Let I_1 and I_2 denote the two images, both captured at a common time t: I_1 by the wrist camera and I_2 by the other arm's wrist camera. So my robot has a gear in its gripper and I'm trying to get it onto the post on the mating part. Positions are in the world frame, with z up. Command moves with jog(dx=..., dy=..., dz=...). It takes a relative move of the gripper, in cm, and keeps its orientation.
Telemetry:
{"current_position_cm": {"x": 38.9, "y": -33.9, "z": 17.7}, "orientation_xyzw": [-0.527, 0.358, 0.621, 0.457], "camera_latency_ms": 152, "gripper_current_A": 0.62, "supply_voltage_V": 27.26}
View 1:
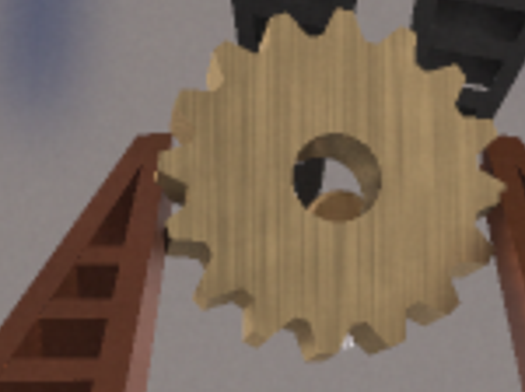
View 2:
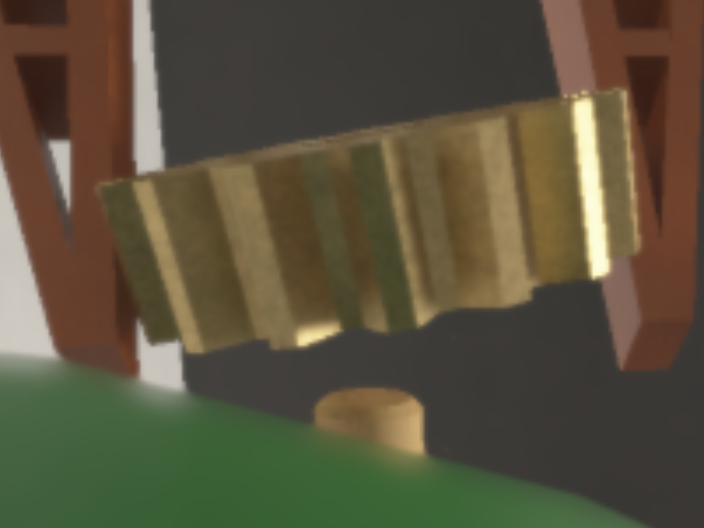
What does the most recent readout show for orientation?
[-0.527, 0.358, 0.621, 0.457]
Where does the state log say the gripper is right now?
{"x": 38.9, "y": -33.9, "z": 17.7}
